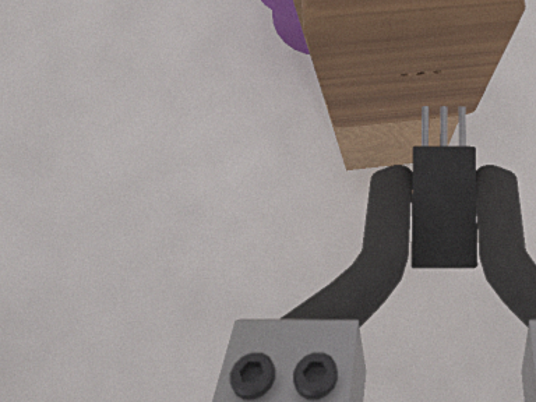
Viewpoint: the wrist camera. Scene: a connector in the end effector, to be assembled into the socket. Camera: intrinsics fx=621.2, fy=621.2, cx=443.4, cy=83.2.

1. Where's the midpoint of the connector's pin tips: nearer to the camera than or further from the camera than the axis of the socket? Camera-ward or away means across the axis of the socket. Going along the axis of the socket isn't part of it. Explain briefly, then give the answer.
Tip at x=443, y=107, socket at x=420, y=73
Gap along the axis ≈ 11.7 mm
Pushed straight in, it lands at x=435, y=50
Its miss has a component of 21.0 px nearer to the camera
Scale that way ≈ 1.66 px/mm
Offset = 21.0 / 1.66 = 12.7 mm
Answer: nearer
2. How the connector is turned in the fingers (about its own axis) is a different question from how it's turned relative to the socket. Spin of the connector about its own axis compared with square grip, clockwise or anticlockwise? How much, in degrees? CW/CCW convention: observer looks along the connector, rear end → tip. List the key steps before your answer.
Across its tip, its midline runs from x=421, y=107 to x=465, y=107
Square in the fingers, that would run from x=422, y=107 to x=465, y=107
So it's rolled about 2° clockwise
Answer: clockwise, 2°
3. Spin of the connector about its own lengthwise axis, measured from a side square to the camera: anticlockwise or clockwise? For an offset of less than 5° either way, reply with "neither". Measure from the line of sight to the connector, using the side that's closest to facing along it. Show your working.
Across its tip, its midline runs from x=421, y=107 to x=465, y=107
Square to the camera, that would run from x=422, y=107 to x=465, y=107
So it's rolled about 2° clockwise
Answer: neither
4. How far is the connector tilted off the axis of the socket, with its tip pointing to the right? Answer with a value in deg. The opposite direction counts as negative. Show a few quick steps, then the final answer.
Tip at x=443, y=107
20 mm back along its center line: x=443, y=214
If it were straight, that would be at x=458, y=213
The difference has a component of 14.3 px to the left
At about 5.55 px/mm, that's 14.3 / 5.55 = 2.6 mm
Its rear end leans asin(2.6 / 20) = 7° that way, so its tip points to the right
Answer: +7
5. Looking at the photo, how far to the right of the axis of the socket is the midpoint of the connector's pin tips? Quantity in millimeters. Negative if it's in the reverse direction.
+3.7
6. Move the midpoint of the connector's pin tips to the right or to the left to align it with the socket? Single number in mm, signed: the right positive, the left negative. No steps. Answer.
-3.7
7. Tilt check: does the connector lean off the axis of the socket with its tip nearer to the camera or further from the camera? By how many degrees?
0°
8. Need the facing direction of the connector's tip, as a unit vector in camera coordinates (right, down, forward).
[0.00, -0.95, 0.31]
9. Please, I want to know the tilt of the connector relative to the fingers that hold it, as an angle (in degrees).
33°
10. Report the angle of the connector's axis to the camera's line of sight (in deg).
74°
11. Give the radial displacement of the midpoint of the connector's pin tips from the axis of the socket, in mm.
13.2 mm
